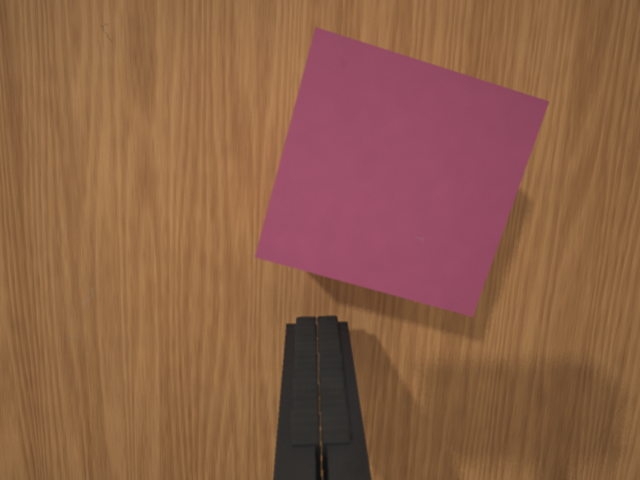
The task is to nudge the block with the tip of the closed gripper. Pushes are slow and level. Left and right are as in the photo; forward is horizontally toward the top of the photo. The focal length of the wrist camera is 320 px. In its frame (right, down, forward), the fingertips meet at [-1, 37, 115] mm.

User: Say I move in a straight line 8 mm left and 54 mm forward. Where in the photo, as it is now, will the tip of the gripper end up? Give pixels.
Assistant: [293, 191]

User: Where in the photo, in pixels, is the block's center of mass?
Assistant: [381, 184]

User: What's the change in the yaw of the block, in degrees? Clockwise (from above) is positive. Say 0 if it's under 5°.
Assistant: 38
